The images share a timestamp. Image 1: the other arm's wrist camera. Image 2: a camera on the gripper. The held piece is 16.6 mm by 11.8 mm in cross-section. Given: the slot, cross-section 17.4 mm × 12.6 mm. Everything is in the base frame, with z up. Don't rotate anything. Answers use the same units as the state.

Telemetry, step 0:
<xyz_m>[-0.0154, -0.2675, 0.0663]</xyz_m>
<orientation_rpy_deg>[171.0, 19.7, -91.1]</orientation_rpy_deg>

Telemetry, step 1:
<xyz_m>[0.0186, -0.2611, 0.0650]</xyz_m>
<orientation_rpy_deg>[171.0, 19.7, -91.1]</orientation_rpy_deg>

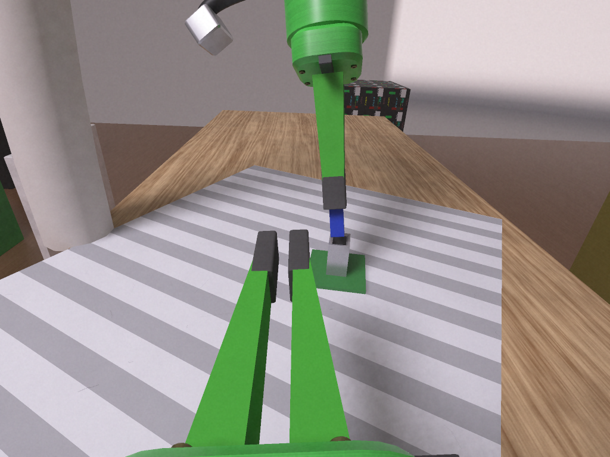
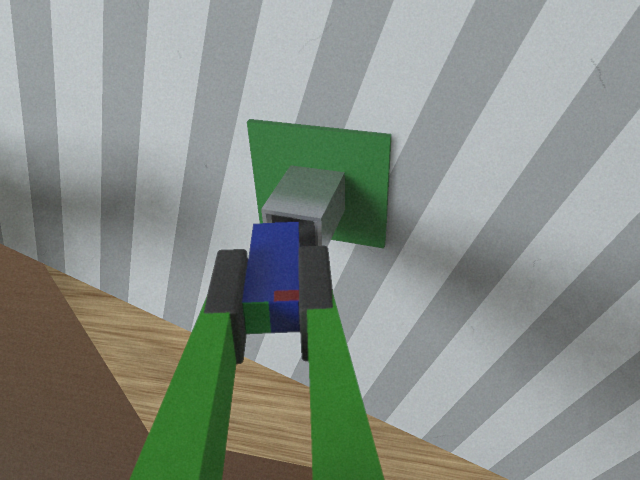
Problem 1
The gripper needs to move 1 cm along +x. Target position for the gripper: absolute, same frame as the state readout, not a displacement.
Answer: [0.0286, -0.2611, 0.0650]

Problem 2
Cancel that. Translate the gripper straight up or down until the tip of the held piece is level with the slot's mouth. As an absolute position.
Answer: [0.0186, -0.2611, 0.0595]
